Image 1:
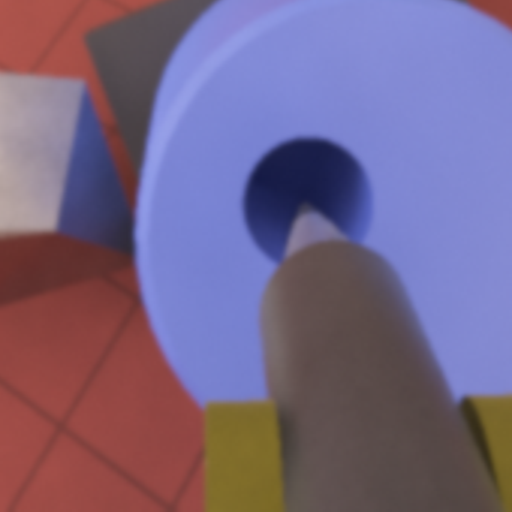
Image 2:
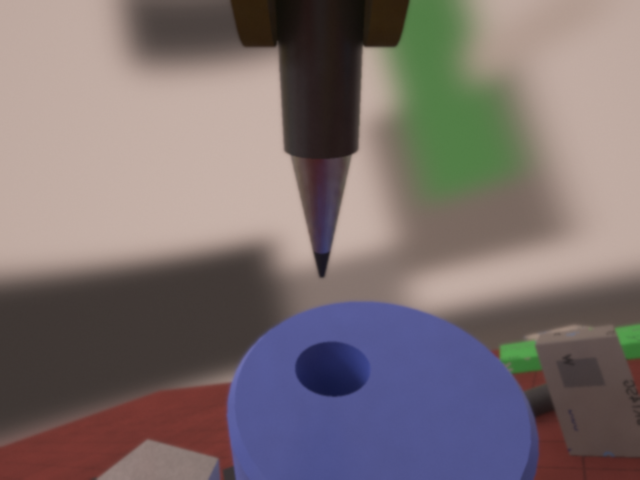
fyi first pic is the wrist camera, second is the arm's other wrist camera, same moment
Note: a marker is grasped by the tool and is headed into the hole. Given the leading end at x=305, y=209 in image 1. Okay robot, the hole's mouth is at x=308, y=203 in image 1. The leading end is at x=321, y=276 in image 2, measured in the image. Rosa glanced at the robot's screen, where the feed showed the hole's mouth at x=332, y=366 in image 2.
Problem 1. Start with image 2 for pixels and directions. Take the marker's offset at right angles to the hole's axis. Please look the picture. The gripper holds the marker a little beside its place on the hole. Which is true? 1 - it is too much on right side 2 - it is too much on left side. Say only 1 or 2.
2
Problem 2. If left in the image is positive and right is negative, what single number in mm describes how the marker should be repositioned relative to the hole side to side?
-3 mm
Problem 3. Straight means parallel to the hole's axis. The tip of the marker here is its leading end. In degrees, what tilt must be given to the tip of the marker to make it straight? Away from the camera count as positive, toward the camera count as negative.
-4°
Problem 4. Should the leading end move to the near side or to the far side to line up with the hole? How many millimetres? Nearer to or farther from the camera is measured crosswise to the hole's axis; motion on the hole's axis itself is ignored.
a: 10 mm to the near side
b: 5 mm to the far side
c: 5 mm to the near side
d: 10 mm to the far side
c
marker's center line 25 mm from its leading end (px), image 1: x=331, y=305
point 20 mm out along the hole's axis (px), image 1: x=327, y=252
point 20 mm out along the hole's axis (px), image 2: x=334, y=291
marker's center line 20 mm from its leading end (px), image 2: x=321, y=187
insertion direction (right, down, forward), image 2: [0.00, 0.91, 0.42]
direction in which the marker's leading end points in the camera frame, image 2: [0.01, 0.88, 0.48]
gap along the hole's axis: 21 mm
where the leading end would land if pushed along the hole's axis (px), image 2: x=321, y=351
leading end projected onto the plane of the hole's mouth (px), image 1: x=289, y=166
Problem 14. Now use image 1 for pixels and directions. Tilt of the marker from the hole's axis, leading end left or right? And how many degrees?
0°
